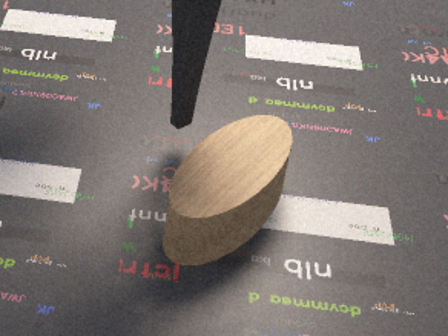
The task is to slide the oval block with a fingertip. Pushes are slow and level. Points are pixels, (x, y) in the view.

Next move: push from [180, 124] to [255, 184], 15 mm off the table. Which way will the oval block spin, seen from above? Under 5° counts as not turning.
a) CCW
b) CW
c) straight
b
